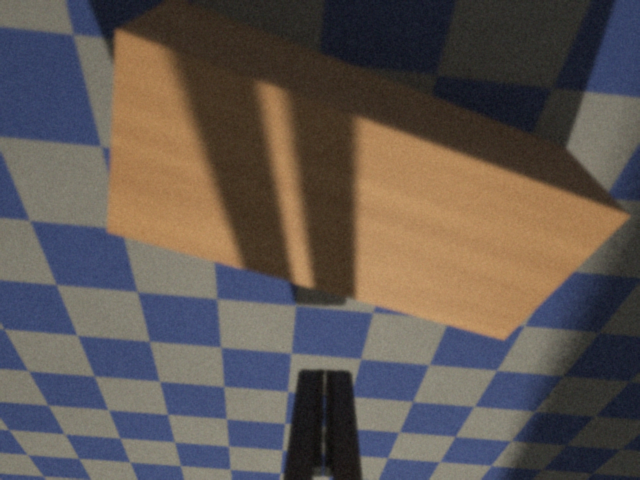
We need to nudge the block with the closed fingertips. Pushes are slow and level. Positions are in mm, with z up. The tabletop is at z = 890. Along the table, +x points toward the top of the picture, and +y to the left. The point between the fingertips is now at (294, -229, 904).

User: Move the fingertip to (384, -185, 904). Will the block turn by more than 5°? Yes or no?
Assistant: Yes

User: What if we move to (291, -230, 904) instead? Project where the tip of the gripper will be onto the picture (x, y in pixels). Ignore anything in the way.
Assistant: (327, 381)
